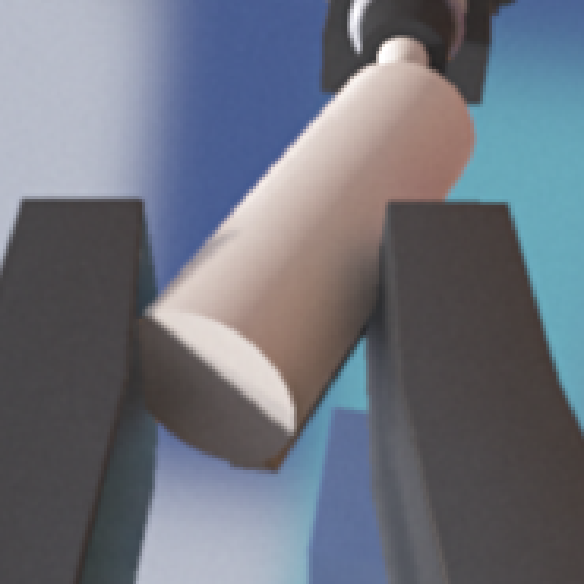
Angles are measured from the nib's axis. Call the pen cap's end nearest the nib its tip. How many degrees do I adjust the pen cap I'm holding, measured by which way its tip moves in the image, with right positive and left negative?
-17°
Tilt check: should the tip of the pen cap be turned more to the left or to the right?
left
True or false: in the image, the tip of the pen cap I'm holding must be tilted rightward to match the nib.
False
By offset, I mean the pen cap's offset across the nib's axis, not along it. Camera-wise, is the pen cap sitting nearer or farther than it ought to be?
farther
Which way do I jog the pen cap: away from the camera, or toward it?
toward
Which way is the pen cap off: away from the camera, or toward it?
away
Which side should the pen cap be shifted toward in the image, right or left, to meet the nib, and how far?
Left, 1 mm
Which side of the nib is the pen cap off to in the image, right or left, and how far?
Right, 1 mm
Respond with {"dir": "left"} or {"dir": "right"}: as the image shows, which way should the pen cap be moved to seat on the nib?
{"dir": "left"}
